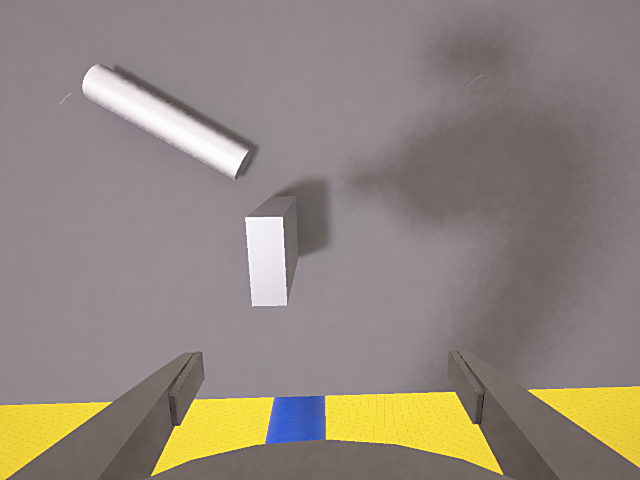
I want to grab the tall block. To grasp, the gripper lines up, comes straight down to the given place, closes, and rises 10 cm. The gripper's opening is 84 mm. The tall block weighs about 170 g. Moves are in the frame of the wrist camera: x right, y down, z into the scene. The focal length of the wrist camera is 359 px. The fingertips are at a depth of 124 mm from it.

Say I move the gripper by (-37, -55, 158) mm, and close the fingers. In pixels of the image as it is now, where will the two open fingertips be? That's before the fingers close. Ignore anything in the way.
(222, 224) and (328, 223)

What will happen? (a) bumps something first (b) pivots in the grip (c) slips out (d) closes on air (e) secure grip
e

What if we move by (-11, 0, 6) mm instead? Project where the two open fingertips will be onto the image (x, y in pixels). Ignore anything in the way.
(178, 359) and (410, 357)

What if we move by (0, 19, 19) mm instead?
(219, 394) and (430, 393)

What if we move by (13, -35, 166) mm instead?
(286, 249) and (390, 248)

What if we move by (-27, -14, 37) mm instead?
(171, 305) and (358, 304)

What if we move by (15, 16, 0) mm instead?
(247, 412) and (490, 411)

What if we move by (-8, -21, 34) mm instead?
(210, 291) and (401, 289)

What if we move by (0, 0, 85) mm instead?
(251, 314) and (395, 313)
